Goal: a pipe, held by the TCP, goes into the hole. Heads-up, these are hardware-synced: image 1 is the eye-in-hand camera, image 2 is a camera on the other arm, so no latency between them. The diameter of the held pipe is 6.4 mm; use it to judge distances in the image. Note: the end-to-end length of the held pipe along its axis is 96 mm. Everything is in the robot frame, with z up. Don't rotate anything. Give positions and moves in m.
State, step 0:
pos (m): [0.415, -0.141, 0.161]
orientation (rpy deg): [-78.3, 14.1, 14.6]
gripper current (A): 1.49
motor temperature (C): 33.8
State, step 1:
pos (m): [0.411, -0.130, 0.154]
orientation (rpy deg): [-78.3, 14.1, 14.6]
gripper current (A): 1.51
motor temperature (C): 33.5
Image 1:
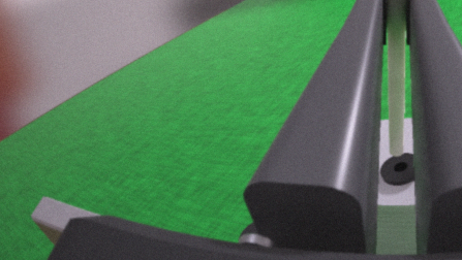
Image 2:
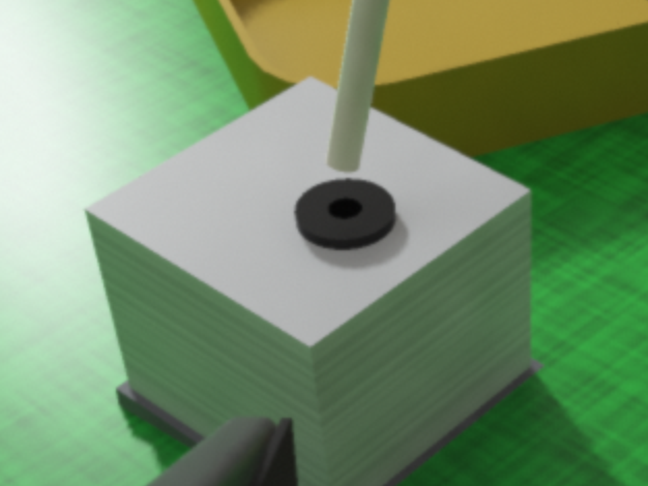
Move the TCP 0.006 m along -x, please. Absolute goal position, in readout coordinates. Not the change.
[0.405, -0.130, 0.154]
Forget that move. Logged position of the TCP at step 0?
[0.415, -0.141, 0.161]
